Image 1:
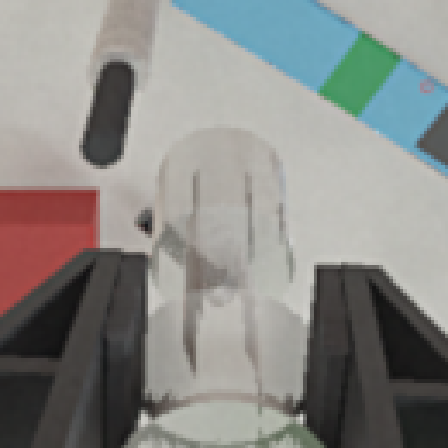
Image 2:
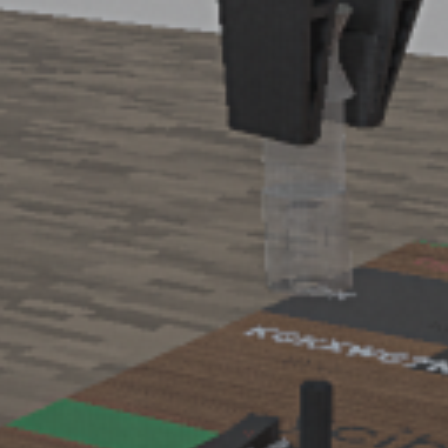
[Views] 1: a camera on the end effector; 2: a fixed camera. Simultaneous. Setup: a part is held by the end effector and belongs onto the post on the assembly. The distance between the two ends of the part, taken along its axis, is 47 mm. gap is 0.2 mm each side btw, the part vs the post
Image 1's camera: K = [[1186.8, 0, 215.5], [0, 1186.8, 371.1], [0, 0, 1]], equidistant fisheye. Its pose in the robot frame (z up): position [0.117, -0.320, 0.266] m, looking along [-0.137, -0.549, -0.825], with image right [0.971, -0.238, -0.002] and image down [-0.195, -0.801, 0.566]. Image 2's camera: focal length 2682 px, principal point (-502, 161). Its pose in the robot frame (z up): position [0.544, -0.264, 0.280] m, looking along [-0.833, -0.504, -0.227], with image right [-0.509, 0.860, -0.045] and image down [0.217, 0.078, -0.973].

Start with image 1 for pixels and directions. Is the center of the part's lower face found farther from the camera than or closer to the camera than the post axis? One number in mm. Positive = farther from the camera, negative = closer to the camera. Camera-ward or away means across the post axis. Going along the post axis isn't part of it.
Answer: -8

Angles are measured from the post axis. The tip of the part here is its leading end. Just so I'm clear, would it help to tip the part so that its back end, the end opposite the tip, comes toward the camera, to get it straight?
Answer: Yes

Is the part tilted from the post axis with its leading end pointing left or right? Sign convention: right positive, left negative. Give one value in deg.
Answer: -1
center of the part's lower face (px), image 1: (221, 182)
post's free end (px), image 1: (101, 150)
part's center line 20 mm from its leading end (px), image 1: (222, 286)
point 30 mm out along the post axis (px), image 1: (76, 267)
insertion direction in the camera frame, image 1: [0.00, -0.57, 0.82]
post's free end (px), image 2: (316, 382)
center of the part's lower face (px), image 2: (308, 286)
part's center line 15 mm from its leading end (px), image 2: (305, 199)
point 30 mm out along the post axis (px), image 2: (321, 216)
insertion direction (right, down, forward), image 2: [0.04, 0.97, 0.23]
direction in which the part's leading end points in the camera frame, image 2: [0.09, 0.98, 0.19]
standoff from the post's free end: 22 mm
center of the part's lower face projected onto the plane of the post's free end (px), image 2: (305, 410)
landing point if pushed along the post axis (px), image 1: (221, 106)

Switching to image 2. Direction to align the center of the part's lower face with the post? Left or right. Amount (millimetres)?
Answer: 2 mm right

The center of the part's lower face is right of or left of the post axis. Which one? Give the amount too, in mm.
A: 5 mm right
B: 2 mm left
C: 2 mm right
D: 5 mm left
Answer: B
